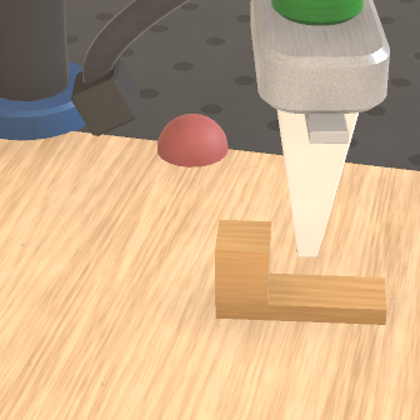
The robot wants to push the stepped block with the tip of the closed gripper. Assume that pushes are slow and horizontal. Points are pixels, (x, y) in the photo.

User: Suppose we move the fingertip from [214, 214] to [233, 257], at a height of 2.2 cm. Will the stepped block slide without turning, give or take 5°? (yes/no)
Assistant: no
